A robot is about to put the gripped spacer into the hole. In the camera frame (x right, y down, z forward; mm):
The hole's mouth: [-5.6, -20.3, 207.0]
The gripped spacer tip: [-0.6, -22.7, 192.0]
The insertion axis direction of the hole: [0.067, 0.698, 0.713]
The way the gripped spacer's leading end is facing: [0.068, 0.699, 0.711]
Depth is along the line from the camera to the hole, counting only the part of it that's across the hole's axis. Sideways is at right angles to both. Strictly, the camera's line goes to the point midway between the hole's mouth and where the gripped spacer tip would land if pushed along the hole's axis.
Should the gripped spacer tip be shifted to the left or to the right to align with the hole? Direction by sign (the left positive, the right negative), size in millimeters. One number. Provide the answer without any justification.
5
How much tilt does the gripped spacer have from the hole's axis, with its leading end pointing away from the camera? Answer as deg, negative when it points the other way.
-0.1
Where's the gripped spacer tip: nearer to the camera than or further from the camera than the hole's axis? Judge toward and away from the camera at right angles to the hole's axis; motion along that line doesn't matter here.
Nearer
